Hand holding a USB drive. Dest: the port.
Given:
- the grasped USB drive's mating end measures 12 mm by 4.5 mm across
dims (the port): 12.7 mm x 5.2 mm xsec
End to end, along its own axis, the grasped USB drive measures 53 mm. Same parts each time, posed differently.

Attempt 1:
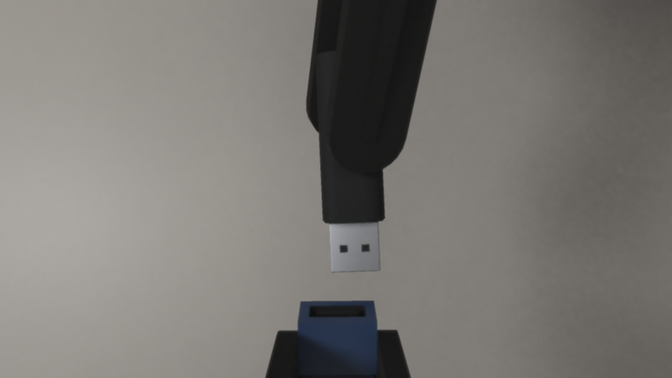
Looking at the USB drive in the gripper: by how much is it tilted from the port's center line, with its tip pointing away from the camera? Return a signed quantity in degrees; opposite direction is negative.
-15

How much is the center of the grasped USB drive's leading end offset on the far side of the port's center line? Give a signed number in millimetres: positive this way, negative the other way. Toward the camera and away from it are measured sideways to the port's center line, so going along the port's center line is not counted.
+11.7
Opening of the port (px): (337, 311)
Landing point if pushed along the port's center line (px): (355, 287)

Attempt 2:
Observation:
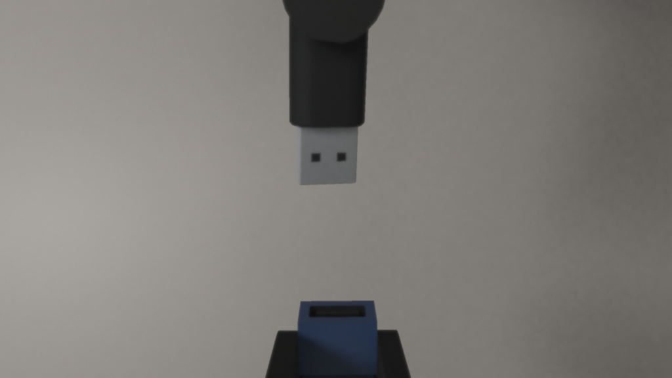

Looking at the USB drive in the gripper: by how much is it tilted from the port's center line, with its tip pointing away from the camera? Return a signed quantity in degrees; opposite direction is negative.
+1

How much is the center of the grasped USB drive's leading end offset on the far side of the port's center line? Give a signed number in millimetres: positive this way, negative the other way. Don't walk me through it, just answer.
+0.1
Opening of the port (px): (337, 311)
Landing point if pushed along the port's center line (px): (327, 311)

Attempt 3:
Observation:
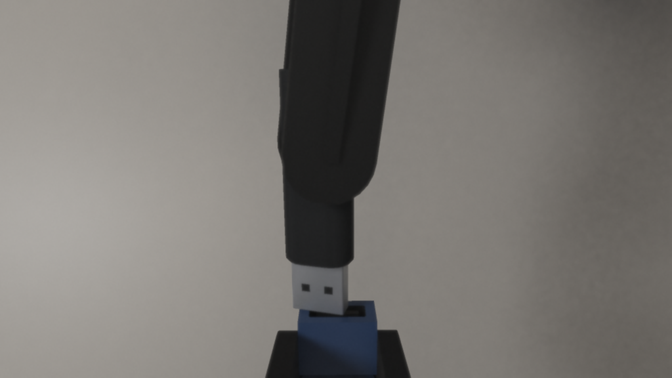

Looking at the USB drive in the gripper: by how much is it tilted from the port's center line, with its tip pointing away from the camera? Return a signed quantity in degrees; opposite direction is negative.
0

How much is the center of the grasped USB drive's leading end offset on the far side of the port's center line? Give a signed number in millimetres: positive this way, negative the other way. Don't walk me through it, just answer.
+1.6
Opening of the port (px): (337, 311)
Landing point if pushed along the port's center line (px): (320, 308)
